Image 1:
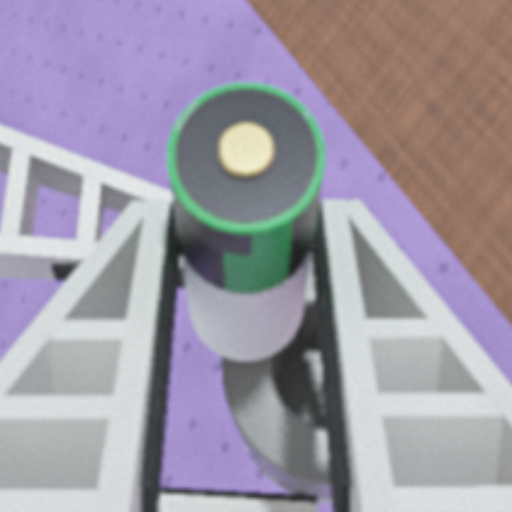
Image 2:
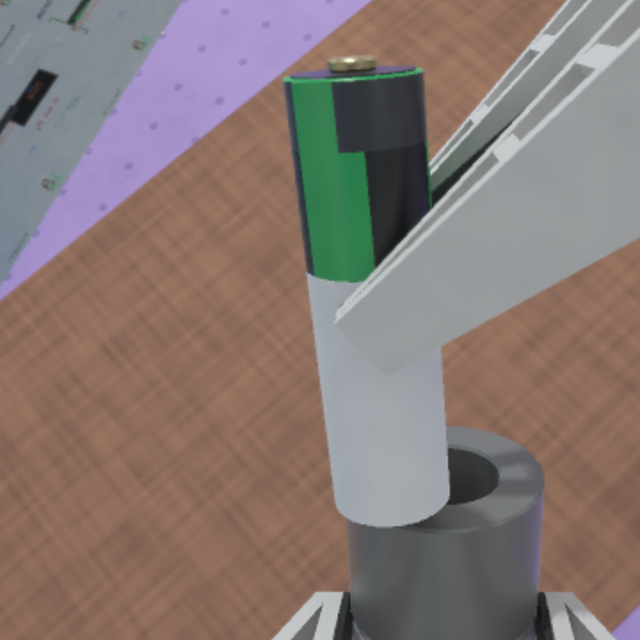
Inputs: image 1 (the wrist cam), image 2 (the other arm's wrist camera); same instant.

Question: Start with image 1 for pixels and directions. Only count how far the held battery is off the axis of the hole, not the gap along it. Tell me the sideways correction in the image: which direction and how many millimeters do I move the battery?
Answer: Right, 10.6 mm
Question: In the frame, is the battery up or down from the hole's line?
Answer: It's up from the line in the frame.
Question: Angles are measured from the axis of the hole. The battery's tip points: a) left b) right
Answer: a
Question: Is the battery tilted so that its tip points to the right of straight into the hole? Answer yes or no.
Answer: no
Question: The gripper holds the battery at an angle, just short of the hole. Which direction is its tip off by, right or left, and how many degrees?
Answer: Left, 3 degrees
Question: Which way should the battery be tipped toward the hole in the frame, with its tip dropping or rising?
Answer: rising
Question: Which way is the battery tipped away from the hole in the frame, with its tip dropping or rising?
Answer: dropping
